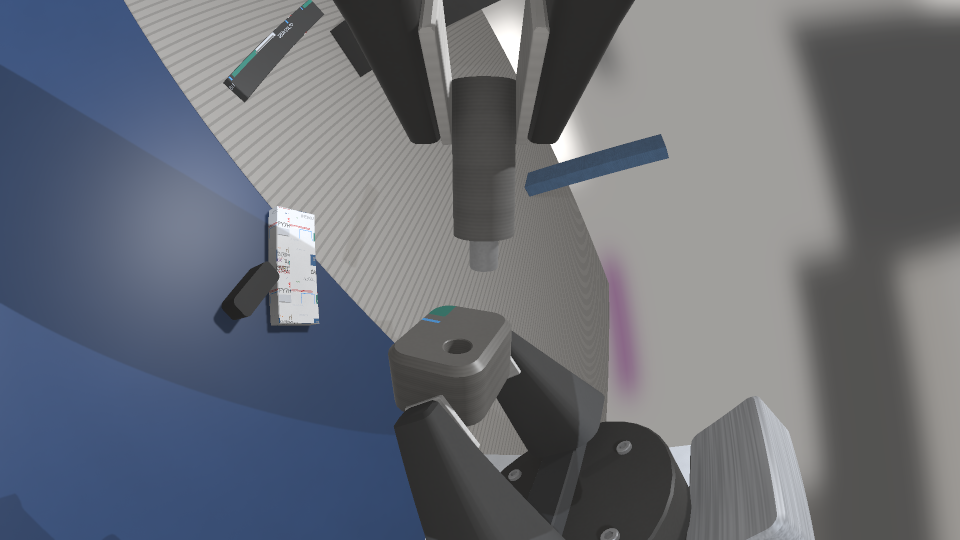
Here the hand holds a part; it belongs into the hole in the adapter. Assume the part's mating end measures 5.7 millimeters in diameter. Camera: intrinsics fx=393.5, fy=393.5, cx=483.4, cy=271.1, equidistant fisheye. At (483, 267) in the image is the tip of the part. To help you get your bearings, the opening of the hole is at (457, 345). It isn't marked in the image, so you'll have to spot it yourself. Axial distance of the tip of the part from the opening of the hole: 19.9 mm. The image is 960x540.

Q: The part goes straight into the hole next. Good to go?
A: Not yet. Move the part 5.9 mm to the left and 2.8 mm further from the camera. Then guide it straight in.
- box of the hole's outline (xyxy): [443, 338, 471, 353]
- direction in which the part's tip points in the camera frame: [0.00, 0.94, 0.33]
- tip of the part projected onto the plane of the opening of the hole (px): (484, 351)
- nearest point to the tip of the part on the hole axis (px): (454, 263)
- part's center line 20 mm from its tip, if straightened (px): (483, 167)
